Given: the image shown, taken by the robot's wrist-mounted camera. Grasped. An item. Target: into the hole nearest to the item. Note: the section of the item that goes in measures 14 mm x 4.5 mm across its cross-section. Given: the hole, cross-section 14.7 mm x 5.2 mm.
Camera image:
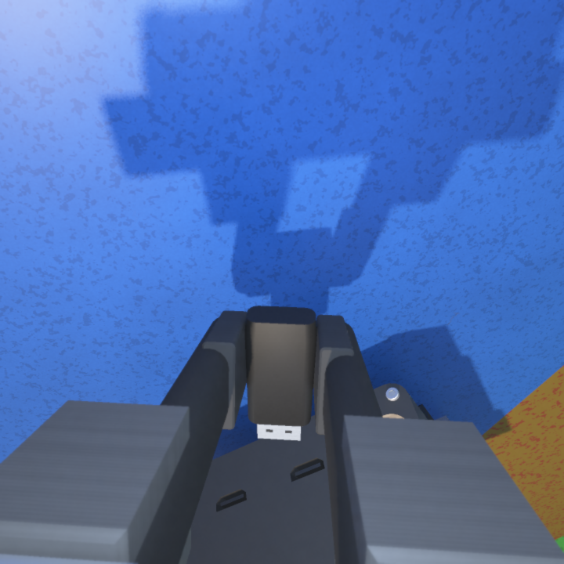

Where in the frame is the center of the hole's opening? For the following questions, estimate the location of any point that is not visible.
(306, 468)
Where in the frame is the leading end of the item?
(279, 434)
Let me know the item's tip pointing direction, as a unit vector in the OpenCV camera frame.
[-0.01, 0.84, 0.55]
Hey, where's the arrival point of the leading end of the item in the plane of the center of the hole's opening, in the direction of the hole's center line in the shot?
(322, 464)
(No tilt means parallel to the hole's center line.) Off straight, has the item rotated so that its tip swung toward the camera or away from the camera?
Away from the camera
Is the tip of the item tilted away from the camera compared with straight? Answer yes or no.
yes
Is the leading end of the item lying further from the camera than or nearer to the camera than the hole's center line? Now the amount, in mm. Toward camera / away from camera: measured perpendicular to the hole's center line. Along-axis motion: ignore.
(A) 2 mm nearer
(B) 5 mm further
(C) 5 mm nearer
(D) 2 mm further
C
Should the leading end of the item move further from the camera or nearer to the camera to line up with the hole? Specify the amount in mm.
further, 5 mm
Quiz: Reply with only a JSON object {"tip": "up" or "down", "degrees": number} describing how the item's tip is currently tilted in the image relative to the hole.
{"tip": "down", "degrees": 31}
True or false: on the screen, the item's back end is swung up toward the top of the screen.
True
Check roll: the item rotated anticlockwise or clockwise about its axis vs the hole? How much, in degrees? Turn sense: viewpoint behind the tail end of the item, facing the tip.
clockwise, 10°
